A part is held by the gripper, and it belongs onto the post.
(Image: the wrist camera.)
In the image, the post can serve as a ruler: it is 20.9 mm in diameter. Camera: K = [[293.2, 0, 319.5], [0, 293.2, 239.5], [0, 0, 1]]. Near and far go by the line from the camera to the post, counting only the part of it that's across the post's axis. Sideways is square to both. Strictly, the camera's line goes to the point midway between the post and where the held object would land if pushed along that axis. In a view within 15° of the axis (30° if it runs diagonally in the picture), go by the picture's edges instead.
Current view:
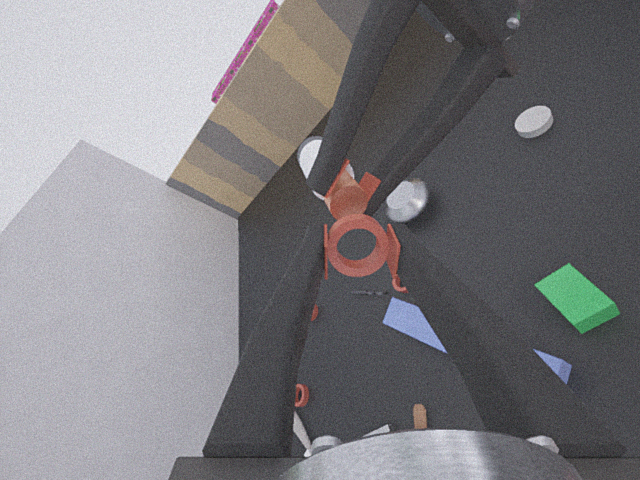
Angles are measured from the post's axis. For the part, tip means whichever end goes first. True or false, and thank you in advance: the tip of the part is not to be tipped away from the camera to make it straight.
True

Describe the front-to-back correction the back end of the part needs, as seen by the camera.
Leaning away from the camera

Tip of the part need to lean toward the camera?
Yes

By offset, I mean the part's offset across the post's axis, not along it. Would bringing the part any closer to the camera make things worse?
No

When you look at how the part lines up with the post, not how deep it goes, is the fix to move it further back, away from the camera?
No

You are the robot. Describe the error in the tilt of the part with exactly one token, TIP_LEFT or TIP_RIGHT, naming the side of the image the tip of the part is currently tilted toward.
TIP_RIGHT
